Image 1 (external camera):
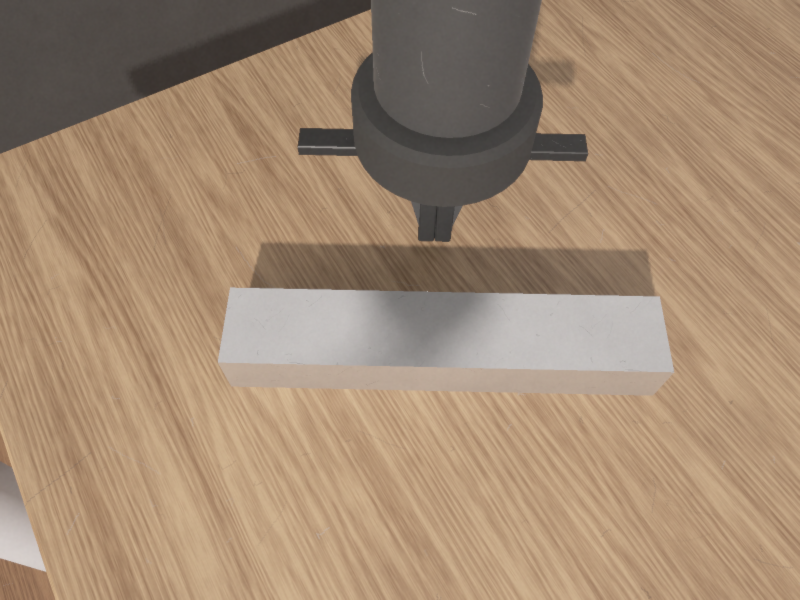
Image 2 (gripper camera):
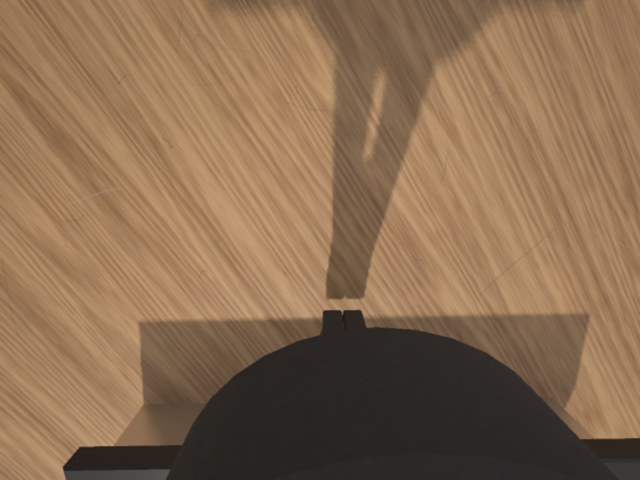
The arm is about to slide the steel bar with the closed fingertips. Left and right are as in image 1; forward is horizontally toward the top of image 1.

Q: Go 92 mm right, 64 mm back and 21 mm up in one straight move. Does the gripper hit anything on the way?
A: Yes
